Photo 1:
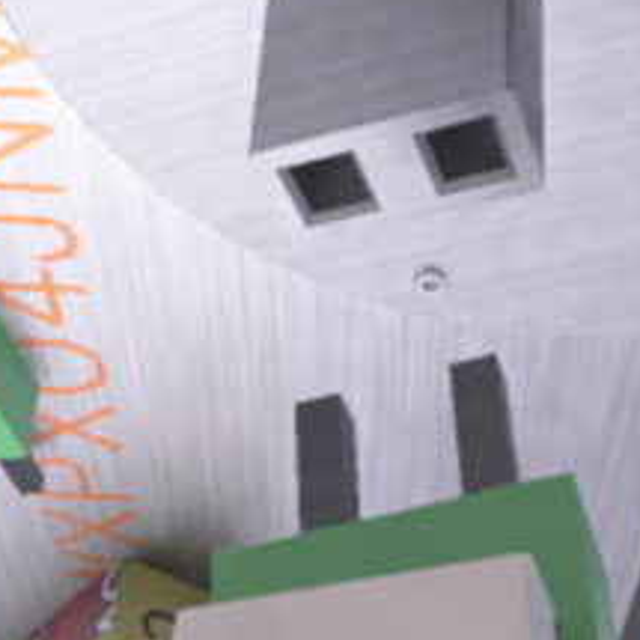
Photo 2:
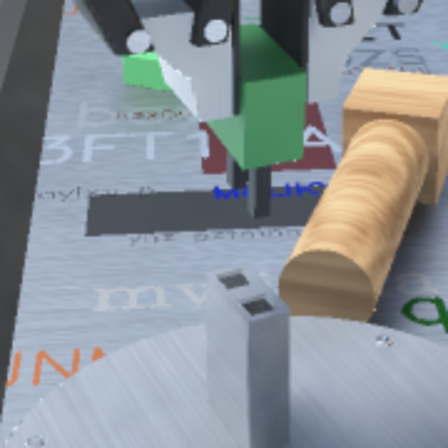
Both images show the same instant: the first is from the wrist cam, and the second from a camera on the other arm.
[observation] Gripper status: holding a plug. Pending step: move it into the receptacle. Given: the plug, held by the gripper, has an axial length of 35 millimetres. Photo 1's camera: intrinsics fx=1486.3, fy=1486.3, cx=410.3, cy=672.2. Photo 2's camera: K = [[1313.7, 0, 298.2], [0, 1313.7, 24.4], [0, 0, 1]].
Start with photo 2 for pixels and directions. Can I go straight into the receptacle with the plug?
Not yet. Swing the plug's back end 6° further from the camera, pivoting on its leading end. Roll it 3° anticlockwise, as seen from its back end. Shift the plug 1 mm further from the camera. Then guide it straight in.
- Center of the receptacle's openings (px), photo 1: (396, 173)
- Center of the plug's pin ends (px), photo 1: (400, 393)
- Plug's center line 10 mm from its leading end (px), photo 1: (409, 500)
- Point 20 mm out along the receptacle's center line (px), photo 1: (386, 360)
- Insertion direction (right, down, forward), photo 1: [0.03, -0.88, 0.48]
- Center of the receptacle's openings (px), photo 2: (246, 291)
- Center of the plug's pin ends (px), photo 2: (247, 198)
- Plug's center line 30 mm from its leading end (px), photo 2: (251, 73)
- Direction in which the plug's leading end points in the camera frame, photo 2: [-0.04, 0.91, 0.42]
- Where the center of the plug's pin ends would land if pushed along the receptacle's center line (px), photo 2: (248, 294)
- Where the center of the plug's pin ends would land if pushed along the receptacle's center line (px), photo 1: (410, 170)
